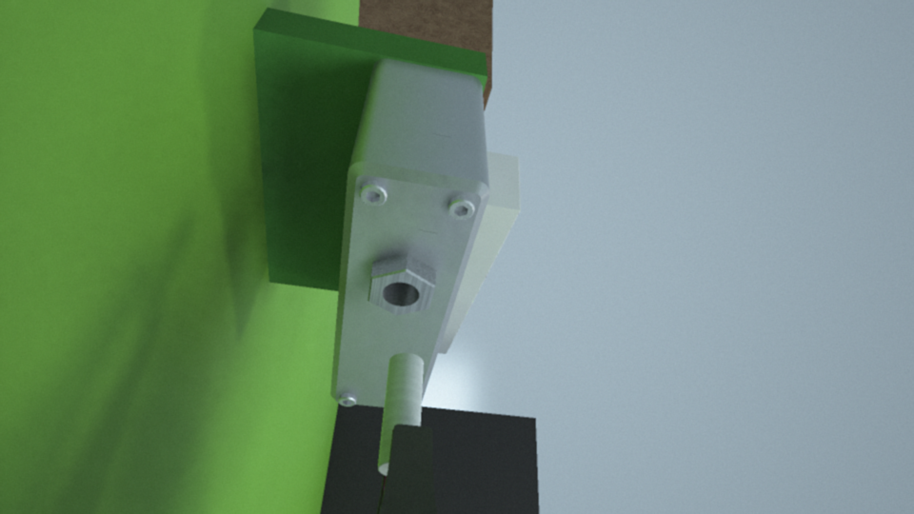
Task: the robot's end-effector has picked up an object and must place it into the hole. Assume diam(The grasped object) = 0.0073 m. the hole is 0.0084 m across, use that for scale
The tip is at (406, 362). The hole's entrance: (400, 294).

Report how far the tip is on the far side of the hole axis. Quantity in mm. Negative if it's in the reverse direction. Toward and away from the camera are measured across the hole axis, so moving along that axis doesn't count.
4
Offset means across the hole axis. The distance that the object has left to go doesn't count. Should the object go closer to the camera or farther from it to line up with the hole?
Closer
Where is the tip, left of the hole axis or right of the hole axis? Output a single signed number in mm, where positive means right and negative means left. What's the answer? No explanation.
2
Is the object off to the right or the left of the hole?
It's off to the right.
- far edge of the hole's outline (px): (400, 306)
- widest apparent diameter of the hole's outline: 37 px
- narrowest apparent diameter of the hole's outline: 24 px
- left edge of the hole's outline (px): (382, 293)
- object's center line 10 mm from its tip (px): (402, 405)
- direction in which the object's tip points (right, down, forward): [0.00, -0.71, 0.70]
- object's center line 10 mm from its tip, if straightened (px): (402, 405)
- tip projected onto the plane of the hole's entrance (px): (410, 307)
